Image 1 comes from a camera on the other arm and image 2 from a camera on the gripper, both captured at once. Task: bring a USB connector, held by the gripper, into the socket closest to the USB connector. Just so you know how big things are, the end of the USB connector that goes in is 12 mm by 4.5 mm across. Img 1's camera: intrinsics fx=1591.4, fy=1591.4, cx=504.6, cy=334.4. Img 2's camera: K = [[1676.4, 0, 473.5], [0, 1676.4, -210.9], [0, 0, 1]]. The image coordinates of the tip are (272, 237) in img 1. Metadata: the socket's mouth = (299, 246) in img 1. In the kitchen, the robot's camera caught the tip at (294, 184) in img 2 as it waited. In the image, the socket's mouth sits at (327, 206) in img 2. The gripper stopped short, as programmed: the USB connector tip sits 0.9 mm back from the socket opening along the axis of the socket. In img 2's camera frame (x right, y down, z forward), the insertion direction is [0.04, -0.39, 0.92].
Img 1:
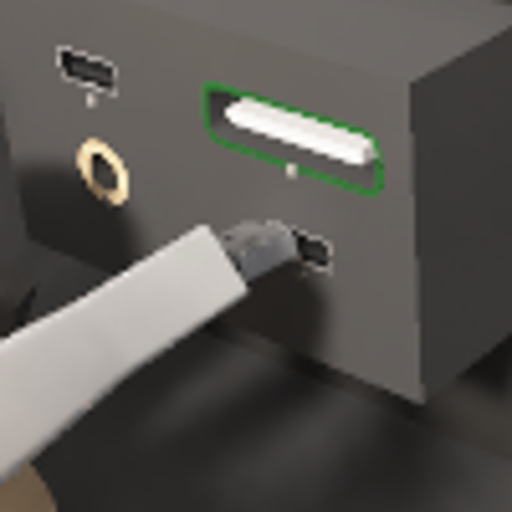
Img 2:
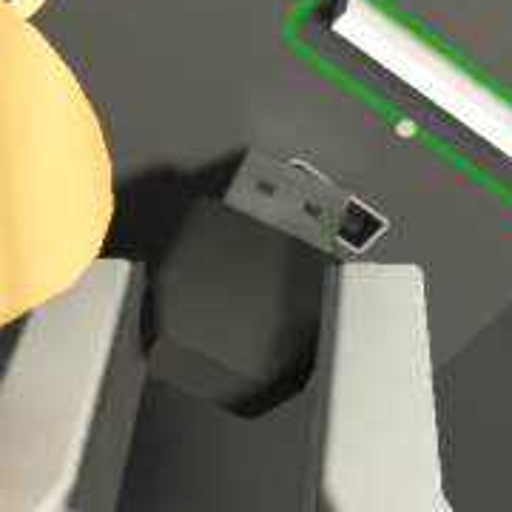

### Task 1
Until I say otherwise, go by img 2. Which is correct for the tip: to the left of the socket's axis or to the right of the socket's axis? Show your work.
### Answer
Tip at (294, 184), socket at (327, 206)
Gap along the axis ≈ 0.9 mm
Pushed straight in, it lands at (295, 179)
Its miss has a component of 37.2 px to the left
Scale that way ≈ 9.34 px/mm
Offset = 37.2 / 9.34 = 4.0 mm
Answer: left
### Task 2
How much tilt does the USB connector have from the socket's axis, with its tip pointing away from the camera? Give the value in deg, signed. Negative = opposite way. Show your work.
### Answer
Tip at (294, 184)
30 mm back along its center line: (211, 370)
If it were straight, that would be at (249, 386)
The difference has a component of 7.1 px nearer to the camera
At about 8.66 px/mm, that's 7.1 / 8.66 = 0.8 mm
Its back end leans asin(0.8 / 30) = 2° that way, so its tip points further from the camera
Answer: +2
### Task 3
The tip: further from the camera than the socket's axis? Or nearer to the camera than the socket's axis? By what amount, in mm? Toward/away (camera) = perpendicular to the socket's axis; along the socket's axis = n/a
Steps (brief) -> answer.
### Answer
Img 2: tip at (294, 184), socket at (327, 206)
Img 1: tip at (272, 237), socket at (299, 246)
Let g be the gap along the axis, d the offset away from img 2's camera, and s the offset to the right in img 2
s ≈ -4.0 mm
In img 2 it looks -1.6 mm out along the axis: 0.61 g + 0.79 d + 0.01 s = -1.6
In img 1 it looks -3.3 mm across the axis (down is positive): 0.98 d + 0.2 s = -3.3
Solving: g = 0.7 mm, d = -2.6 mm
Answer: 2.6 mm nearer
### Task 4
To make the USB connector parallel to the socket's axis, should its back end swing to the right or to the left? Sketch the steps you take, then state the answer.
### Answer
Tip at (294, 184)
30 mm back along its center line: (211, 370)
If it were straight, that would be at (249, 386)
The difference has a component of 40.1 px to the left
At about 11.17 px/mm, that's 40.1 / 11.17 = 3.6 mm
Its back end leans asin(3.6 / 30) = 7° that way, so its tip points to the right
Answer: right
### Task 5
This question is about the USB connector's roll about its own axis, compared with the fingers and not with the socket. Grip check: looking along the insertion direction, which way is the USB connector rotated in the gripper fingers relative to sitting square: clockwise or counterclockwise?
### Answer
Clockwise
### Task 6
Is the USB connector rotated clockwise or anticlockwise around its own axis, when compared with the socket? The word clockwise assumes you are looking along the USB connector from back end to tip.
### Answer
anticlockwise
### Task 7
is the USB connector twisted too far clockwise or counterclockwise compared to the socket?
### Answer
counterclockwise
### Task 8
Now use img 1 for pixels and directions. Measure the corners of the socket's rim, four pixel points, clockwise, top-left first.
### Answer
(268, 221), (328, 244), (330, 270), (270, 248)
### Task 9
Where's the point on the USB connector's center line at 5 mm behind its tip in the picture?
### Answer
(247, 250)
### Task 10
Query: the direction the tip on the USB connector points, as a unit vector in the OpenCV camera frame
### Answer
[0.66, -0.44, 0.60]
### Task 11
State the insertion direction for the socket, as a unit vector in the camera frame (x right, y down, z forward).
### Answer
[0.57, -0.45, 0.68]
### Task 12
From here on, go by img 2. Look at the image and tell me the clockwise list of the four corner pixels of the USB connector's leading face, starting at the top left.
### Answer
(251, 144), (353, 193), (337, 224), (235, 176)
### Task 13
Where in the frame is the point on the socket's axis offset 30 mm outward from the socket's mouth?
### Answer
(289, 409)
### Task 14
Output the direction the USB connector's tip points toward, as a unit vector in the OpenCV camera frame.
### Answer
[0.15, -0.34, 0.93]
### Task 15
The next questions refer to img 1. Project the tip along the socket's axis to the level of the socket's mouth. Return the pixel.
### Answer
(275, 235)
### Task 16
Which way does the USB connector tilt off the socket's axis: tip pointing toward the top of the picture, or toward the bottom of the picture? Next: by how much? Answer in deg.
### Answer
3° down
